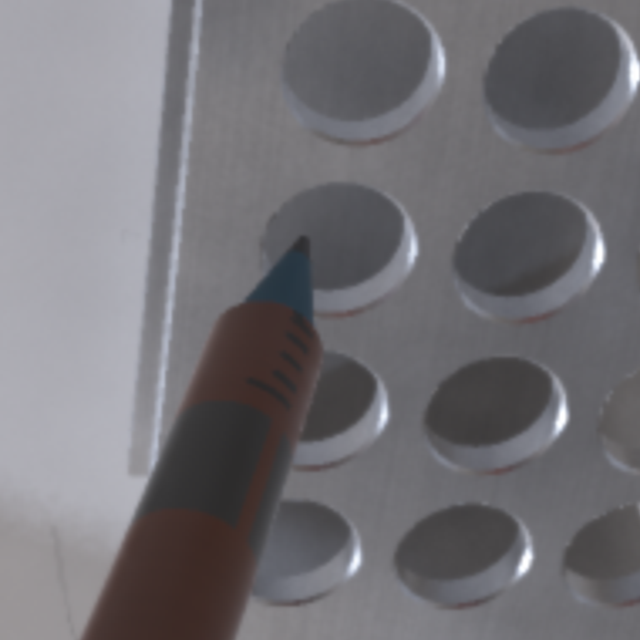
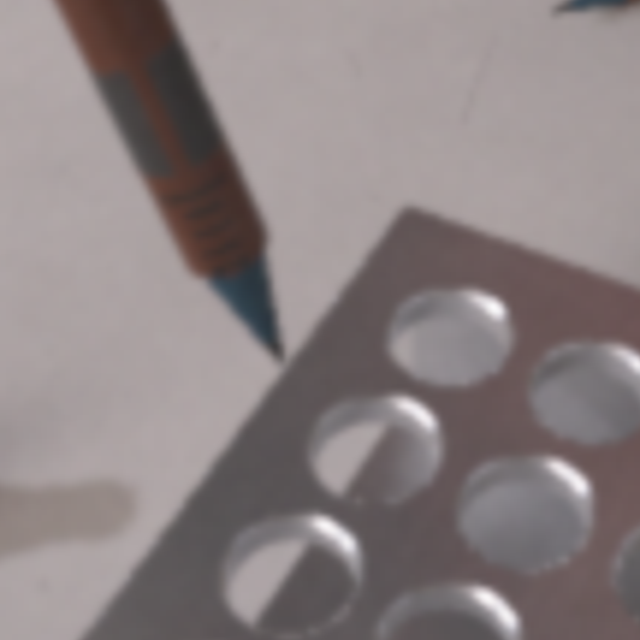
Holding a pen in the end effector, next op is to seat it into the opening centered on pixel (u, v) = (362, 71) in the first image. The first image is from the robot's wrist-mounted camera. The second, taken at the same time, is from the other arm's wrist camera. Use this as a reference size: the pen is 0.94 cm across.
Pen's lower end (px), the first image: (304, 239)
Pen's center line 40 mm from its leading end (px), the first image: (202, 525)
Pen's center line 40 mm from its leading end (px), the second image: (145, 75)

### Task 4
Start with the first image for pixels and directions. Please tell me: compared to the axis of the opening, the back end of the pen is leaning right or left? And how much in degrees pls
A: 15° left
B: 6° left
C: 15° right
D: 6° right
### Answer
A

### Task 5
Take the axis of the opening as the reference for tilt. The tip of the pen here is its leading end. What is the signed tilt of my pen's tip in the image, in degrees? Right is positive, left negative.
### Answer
15°
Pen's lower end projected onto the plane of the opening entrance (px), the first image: (284, 136)
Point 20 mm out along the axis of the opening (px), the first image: (391, 162)
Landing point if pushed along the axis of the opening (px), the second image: (294, 471)
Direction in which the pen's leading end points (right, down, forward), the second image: [0.30, 0.72, 0.63]
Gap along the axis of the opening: 21.2 mm
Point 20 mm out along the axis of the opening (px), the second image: (370, 345)

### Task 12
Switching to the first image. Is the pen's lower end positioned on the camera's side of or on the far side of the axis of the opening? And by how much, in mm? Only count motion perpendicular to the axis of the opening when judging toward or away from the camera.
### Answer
Far side, 4.7 mm
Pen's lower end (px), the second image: (281, 361)
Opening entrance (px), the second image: (375, 448)

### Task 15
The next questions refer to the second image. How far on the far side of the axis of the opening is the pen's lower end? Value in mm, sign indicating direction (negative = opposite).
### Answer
-2.4

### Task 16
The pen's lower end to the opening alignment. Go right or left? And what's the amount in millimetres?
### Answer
Right, 10.0 mm

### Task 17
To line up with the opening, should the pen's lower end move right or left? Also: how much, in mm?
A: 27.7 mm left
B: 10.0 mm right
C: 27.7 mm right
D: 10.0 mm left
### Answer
B
